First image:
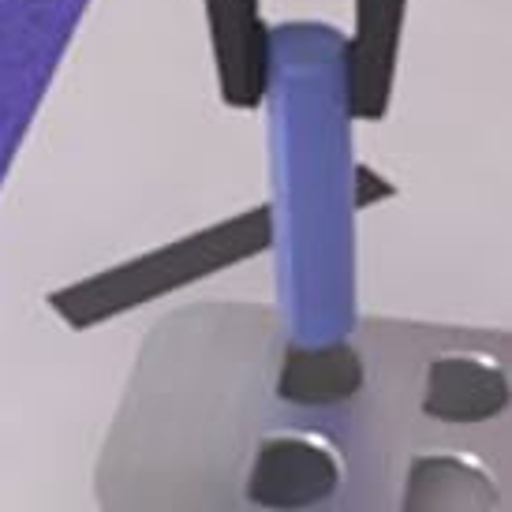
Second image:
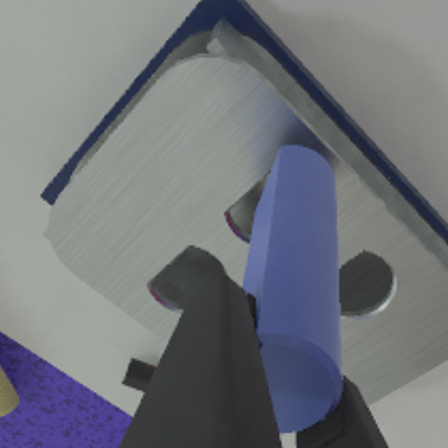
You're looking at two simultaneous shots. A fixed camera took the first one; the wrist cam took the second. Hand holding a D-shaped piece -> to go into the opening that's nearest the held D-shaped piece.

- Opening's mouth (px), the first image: (314, 370)
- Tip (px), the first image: (311, 322)
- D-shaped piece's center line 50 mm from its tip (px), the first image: (303, 134)
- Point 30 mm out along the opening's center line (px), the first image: (313, 262)
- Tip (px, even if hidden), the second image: (291, 186)
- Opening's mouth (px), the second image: (269, 208)
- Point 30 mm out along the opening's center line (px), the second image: (262, 276)
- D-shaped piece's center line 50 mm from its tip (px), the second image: (280, 308)
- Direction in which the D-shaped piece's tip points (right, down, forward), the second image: [0.10, -0.65, 0.75]
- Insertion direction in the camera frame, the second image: [0.09, -0.67, 0.73]
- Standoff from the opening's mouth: 5.1 mm
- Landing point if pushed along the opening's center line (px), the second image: (292, 176)
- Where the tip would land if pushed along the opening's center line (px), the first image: (311, 340)
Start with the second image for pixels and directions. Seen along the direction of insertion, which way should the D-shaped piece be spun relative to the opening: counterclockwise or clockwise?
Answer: It should be spun clockwise.
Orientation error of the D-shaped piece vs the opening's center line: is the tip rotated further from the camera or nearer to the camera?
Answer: Further
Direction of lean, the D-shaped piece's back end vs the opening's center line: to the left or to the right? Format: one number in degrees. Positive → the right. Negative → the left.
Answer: -1
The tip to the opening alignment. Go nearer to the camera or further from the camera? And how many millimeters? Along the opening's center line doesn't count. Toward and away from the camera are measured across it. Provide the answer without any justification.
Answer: Further, 9.0 mm
